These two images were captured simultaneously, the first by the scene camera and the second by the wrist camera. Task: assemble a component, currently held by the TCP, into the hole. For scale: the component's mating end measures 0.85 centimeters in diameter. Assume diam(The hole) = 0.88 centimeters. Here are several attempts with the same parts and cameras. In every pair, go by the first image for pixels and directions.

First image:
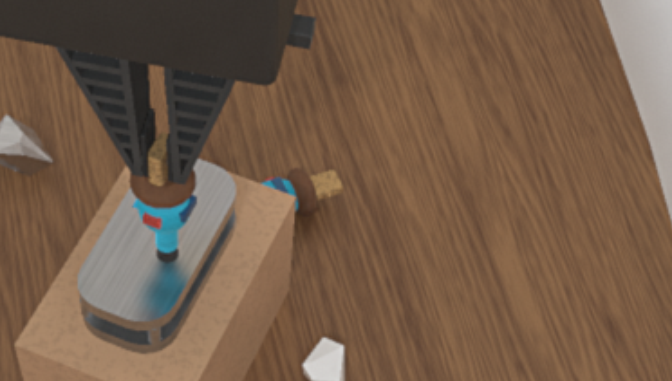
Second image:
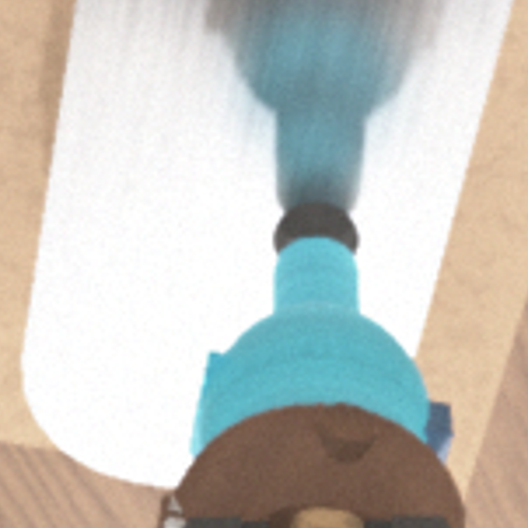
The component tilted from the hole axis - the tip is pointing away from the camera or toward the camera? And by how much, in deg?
0 degrees

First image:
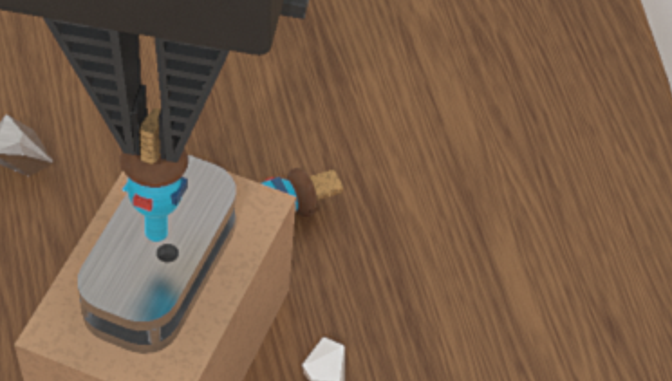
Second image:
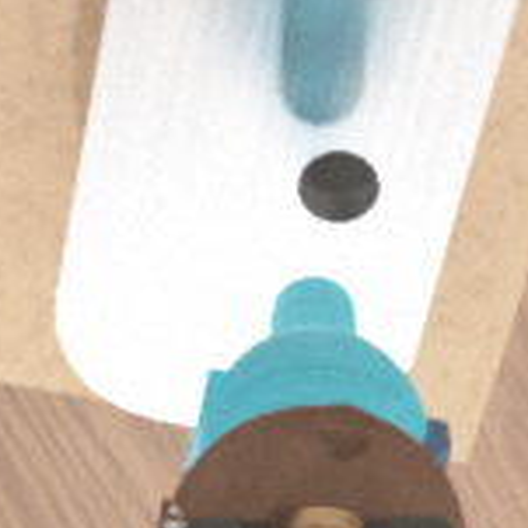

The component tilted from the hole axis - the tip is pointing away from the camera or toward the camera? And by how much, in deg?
Toward, 5 degrees
